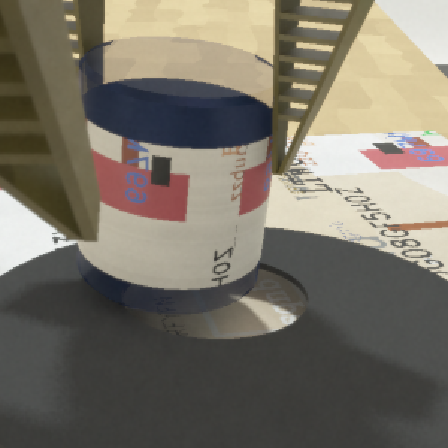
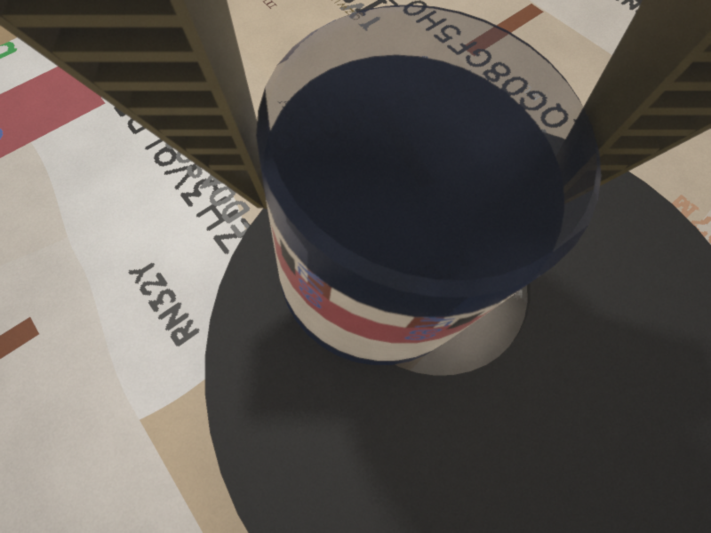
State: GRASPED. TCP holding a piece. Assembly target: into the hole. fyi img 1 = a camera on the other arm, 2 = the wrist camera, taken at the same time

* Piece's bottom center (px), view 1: [168, 269]
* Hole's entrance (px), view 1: [215, 294]
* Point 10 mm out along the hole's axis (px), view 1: [215, 266]
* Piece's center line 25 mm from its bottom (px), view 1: [173, 202]
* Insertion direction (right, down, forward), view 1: [-0.03, 0.86, 0.50]
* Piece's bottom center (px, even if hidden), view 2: [377, 269]
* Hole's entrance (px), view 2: [433, 278]
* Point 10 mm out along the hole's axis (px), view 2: [439, 266]
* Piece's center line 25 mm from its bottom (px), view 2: [390, 235]
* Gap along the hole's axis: 4.3 mm
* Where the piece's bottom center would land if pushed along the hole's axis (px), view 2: [376, 274]
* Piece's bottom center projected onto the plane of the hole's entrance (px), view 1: [168, 280]
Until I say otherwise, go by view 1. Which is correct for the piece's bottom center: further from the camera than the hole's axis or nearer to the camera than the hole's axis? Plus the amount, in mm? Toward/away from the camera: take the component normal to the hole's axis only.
9.8 mm further
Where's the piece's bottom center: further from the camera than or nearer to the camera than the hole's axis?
Further
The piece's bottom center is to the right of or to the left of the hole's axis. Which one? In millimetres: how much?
16.1 mm left
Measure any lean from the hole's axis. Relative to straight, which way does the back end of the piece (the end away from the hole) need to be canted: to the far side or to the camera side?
Far side
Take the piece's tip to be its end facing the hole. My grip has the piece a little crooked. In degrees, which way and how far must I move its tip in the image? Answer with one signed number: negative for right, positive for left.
-4°
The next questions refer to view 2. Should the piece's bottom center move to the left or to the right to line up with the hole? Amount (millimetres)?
18.4 mm right
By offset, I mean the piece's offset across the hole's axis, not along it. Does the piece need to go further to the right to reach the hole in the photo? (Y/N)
Y
